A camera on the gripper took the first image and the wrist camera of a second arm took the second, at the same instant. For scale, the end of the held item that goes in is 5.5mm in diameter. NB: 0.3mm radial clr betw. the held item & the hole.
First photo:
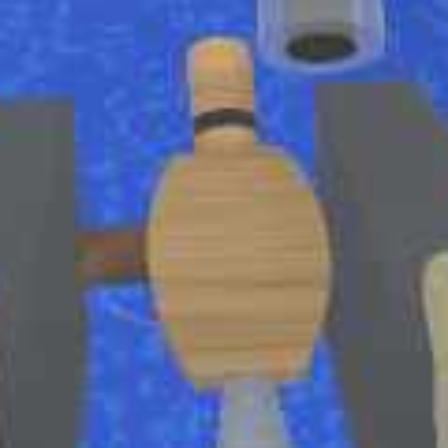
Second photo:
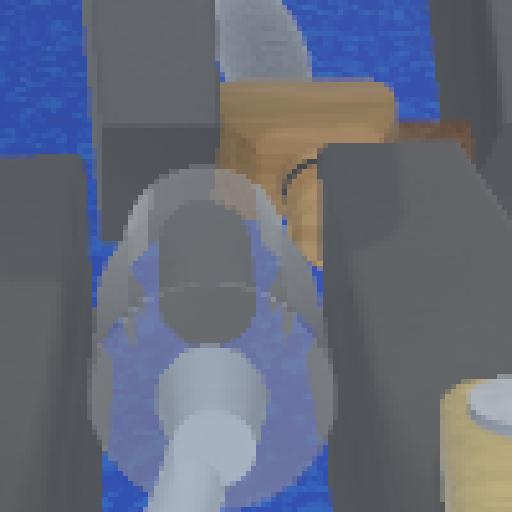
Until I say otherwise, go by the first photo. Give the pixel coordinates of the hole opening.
(321,48)
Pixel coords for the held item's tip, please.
(218,50)
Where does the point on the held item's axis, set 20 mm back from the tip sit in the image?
(238,277)
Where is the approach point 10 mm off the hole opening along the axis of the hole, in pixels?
(327,157)
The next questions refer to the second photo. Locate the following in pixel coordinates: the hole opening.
(204,242)
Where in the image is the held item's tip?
(337,234)
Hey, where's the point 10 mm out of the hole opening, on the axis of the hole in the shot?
(202,192)
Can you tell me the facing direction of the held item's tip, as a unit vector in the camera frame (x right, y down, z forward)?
[0.00, 0.20, -0.98]
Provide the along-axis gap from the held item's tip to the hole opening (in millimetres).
0.3
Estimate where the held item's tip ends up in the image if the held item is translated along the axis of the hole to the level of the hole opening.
(337,236)
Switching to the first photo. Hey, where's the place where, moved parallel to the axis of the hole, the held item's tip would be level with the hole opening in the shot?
(218,47)
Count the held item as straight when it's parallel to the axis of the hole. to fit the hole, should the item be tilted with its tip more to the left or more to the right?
right
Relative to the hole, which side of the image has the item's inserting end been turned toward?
Left
